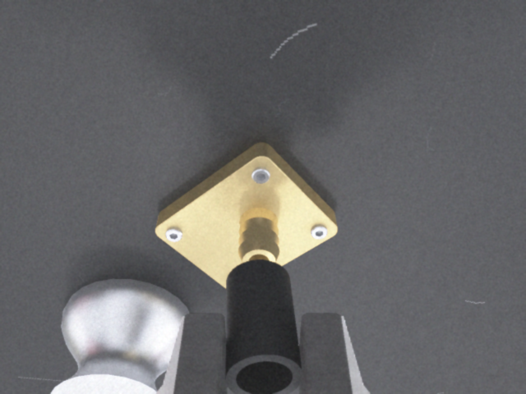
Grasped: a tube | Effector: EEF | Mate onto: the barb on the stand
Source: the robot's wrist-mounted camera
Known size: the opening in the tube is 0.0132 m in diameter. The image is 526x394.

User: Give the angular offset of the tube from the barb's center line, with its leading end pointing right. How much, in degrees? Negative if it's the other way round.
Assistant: -3
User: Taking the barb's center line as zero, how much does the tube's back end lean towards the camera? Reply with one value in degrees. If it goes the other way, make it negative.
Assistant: 1
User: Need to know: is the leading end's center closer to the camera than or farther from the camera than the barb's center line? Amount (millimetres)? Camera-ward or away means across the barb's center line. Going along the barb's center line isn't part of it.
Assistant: 4 mm closer
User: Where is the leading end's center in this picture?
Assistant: (258, 281)
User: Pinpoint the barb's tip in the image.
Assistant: (258, 261)
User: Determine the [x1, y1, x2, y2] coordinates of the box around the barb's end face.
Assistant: [242, 249, 275, 273]
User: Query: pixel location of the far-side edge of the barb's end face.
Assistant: (259, 273)
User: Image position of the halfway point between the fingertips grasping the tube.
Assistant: (263, 343)
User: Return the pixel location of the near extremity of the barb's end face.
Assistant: (258, 249)
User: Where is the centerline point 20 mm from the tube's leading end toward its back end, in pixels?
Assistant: (261, 340)
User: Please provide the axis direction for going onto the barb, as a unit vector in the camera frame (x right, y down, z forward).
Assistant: [-0.01, -0.62, 0.79]
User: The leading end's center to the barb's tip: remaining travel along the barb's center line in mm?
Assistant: 12 mm
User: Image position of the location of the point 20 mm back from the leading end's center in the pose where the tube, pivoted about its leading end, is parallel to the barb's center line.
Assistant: (258, 341)
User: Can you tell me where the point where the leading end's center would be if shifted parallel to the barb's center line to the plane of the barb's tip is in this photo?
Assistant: (258, 252)
